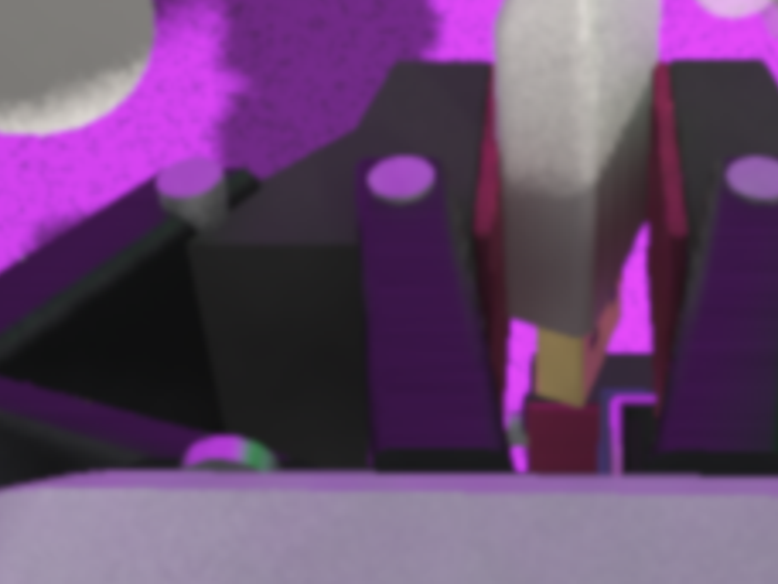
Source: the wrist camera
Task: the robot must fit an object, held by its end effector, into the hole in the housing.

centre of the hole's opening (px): (645,454)
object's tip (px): (580,353)
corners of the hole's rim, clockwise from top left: (618,402), (666,402), (674,512), (622,512)
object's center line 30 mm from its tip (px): (582,96)
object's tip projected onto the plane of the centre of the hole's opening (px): (581,422)
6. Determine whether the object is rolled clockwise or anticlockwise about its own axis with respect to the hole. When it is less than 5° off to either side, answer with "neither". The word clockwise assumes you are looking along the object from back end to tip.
clockwise
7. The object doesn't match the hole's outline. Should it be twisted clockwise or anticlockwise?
anticlockwise
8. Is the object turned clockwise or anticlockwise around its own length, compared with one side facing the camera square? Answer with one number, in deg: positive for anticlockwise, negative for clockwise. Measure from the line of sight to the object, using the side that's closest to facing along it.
-19.8
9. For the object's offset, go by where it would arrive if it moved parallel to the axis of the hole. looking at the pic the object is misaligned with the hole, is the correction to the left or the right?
to the right
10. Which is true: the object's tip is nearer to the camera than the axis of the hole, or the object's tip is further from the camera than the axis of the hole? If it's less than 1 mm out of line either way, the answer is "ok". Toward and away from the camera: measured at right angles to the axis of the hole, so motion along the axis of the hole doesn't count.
further
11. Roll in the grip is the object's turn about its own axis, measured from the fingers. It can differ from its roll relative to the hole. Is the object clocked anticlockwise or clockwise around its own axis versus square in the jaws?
clockwise
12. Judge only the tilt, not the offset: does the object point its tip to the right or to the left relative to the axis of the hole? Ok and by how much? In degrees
left, 0.3°
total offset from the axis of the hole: 7 mm
